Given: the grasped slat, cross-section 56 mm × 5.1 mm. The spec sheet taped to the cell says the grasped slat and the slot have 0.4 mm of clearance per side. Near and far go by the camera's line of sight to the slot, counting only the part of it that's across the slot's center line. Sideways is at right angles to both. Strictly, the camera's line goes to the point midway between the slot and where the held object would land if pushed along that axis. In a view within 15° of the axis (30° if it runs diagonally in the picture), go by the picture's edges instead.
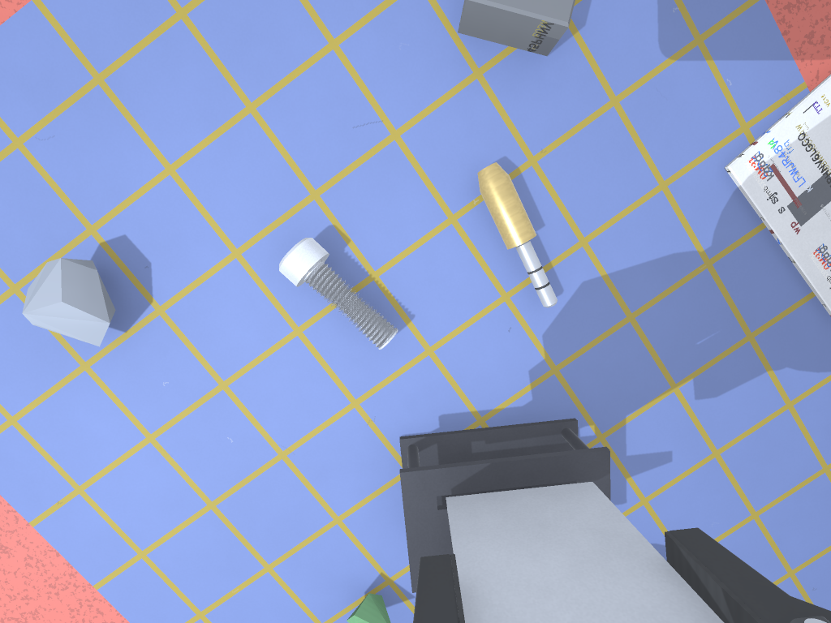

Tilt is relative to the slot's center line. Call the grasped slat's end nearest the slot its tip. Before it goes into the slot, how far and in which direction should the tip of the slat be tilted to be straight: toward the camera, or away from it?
6° toward the camera
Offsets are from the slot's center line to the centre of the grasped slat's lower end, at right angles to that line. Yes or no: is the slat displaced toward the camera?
Yes
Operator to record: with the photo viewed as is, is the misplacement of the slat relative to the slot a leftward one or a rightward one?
Rightward
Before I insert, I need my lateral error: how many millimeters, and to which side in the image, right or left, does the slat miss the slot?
4 mm, right
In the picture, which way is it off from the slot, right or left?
right
